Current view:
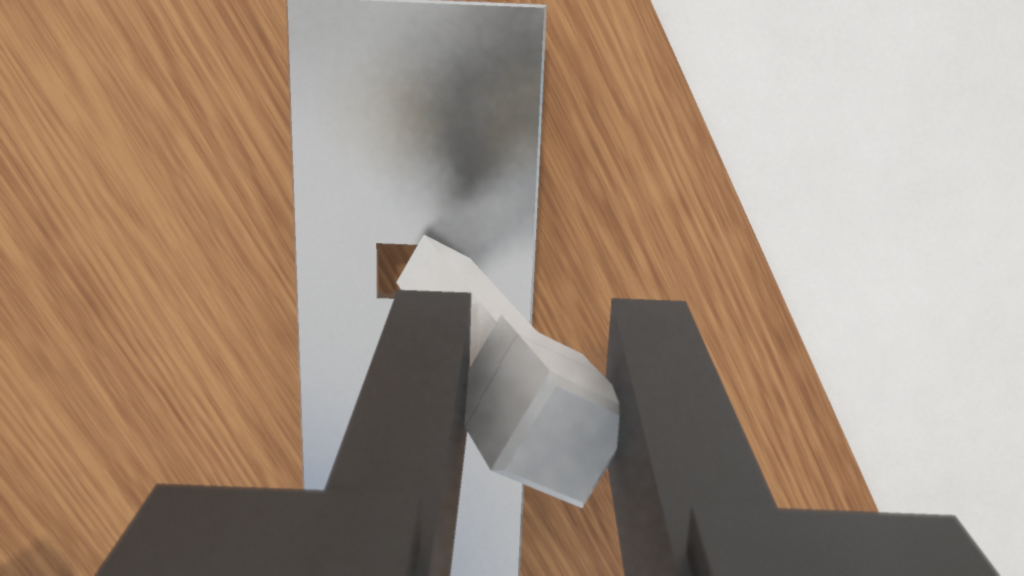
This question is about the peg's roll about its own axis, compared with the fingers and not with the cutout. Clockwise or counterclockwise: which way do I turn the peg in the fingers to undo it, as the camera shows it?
counterclockwise
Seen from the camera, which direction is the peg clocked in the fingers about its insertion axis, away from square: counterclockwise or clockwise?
clockwise
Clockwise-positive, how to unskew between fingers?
-30°
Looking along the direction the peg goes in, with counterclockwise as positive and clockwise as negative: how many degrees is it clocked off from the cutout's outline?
-30°
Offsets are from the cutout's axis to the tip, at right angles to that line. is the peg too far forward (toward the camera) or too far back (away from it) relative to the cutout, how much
too far forward, 3 mm
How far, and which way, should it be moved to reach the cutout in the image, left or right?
5 mm left
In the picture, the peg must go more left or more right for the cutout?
More left
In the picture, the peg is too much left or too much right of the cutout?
Too much right
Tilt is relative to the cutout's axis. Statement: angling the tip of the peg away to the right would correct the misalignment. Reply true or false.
true
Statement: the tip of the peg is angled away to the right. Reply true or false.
false
